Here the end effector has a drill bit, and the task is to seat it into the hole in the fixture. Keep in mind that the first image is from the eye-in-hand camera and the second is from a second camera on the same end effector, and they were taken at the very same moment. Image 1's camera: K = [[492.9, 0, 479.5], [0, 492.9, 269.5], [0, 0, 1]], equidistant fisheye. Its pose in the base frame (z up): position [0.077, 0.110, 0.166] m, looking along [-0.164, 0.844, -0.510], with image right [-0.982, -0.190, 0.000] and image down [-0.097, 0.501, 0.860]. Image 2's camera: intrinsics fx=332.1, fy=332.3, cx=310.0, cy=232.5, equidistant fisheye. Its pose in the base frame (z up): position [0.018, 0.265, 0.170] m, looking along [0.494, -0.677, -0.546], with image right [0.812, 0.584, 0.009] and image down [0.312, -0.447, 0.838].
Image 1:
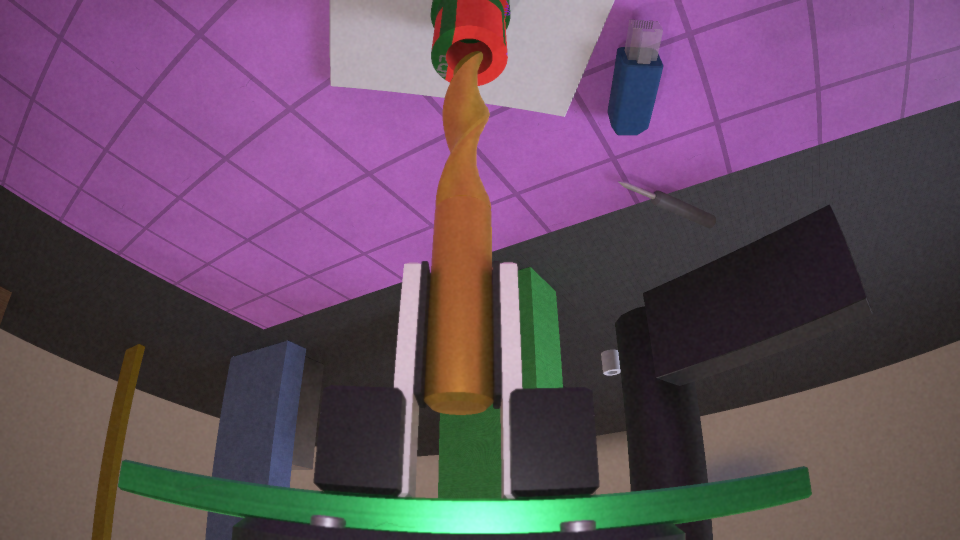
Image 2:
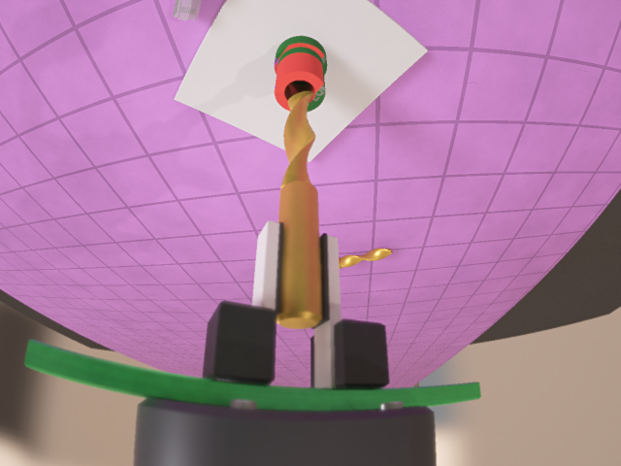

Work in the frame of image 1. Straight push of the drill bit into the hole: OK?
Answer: Yes. It's lined up and straight, so guide it straight in.
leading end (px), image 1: (467, 65)
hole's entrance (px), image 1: (469, 57)
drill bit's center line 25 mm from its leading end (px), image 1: (465, 120)
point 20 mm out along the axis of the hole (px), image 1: (468, 98)
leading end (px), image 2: (300, 98)
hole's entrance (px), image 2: (299, 92)
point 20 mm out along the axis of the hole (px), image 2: (299, 119)
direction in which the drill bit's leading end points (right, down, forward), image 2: [-0.01, -0.84, 0.54]
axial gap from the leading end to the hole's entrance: 4.0 mm
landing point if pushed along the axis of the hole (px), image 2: (300, 93)
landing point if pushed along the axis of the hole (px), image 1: (468, 57)

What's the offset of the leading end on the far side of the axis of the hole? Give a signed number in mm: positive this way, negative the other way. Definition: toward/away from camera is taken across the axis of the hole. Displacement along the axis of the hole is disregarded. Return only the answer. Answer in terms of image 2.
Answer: 0.1
